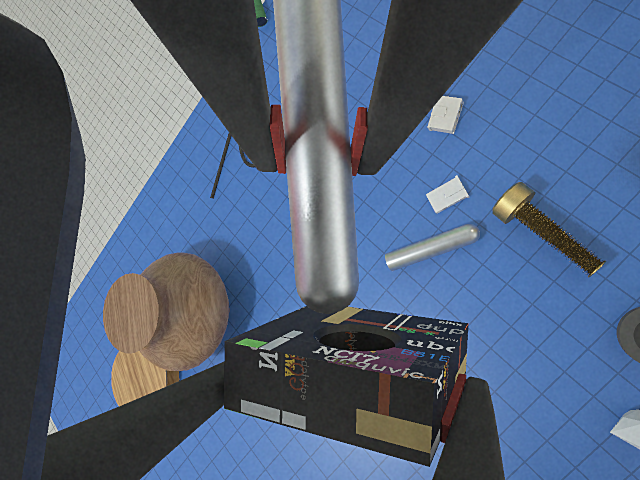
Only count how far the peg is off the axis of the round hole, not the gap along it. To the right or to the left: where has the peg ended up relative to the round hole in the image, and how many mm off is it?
To the left, 7 mm

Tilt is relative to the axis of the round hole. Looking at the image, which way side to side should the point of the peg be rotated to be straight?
Left

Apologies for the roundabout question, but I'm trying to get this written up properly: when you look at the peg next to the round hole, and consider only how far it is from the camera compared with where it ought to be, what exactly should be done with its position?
Move it farther from the camera

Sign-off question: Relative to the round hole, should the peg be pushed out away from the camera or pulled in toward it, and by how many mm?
Out away from the camera, 3 mm
